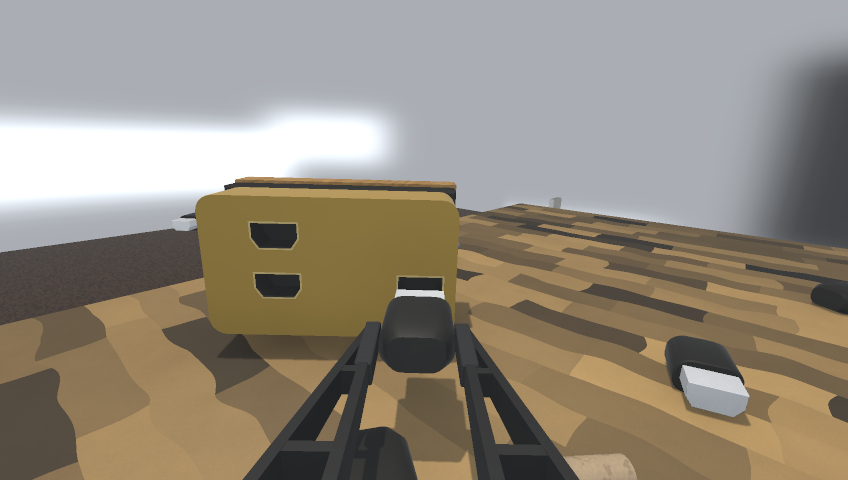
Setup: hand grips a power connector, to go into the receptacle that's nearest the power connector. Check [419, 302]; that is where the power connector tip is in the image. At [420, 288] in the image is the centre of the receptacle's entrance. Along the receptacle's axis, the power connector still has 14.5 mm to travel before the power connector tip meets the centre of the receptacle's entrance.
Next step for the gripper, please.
It's lined up and straight, so slide it straight in.
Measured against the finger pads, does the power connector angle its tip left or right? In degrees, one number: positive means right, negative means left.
1.3
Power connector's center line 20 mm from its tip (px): [418, 322]
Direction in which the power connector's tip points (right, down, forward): [0.02, -0.23, 0.97]
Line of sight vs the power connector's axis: 22.7°
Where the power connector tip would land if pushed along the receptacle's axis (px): [420, 289]
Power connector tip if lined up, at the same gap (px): [419, 301]
